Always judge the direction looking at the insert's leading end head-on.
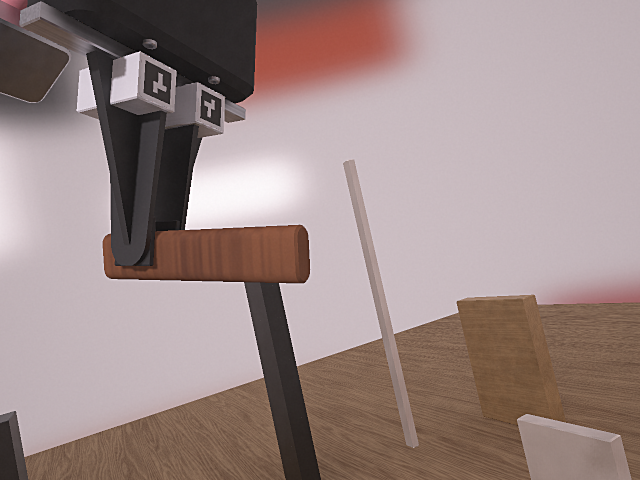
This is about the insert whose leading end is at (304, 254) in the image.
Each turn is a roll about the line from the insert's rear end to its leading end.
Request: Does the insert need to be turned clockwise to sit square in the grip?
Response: yes
